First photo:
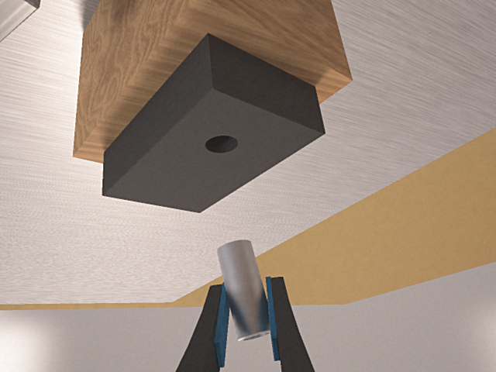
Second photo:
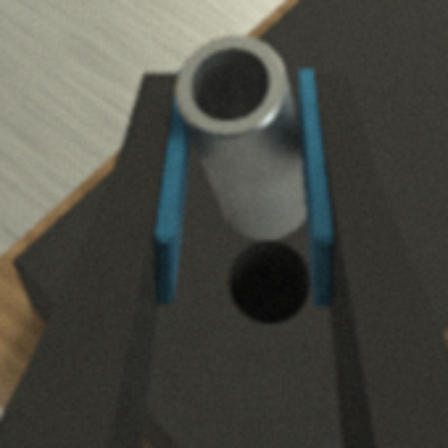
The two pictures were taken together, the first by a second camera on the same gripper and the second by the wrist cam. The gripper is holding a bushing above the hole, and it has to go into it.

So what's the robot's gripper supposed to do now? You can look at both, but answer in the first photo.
Tilt the bushing's back end 9 degrees to the left, pivoting on its tip. Shift the bushing 0.8 mm to the left and 3.2 mm further from the camera. Then slide it straight in.

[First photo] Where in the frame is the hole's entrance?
(221, 144)

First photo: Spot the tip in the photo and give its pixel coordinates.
(233, 246)

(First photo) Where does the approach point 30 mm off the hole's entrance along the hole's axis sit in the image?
(229, 224)

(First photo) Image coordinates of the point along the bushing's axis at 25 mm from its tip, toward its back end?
(255, 330)

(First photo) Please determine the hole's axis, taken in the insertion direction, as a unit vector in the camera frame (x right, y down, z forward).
[-0.11, -0.90, 0.42]

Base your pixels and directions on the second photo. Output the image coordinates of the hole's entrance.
(269, 281)

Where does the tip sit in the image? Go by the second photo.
(266, 192)

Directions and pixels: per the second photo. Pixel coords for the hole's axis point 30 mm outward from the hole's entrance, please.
(274, 195)

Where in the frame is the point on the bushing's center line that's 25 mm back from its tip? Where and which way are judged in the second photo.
(232, 91)

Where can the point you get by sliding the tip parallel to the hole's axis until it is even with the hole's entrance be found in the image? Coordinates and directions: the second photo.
(262, 303)

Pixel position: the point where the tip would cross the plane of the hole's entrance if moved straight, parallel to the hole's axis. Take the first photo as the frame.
(223, 139)
